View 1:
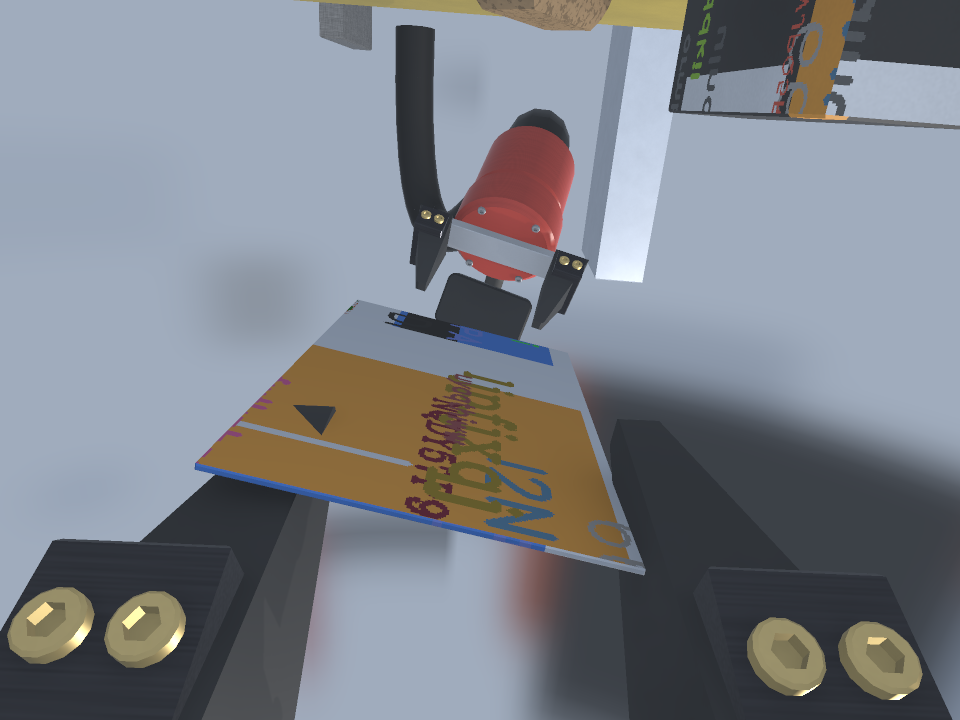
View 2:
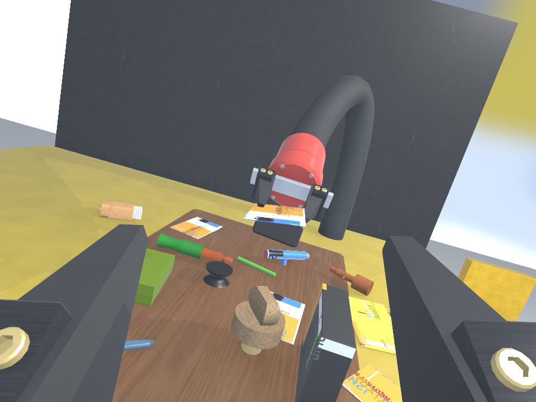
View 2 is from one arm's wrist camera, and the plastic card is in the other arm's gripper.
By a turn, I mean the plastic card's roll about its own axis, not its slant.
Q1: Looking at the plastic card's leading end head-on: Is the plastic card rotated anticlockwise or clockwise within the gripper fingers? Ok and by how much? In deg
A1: 12° anticlockwise
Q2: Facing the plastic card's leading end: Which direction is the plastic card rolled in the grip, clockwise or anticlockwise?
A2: Anticlockwise
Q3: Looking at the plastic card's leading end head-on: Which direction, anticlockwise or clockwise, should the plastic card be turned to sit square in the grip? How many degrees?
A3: 12° clockwise
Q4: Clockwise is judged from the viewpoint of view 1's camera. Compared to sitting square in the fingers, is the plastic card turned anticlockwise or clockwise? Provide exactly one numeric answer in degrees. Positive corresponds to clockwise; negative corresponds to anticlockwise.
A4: 12
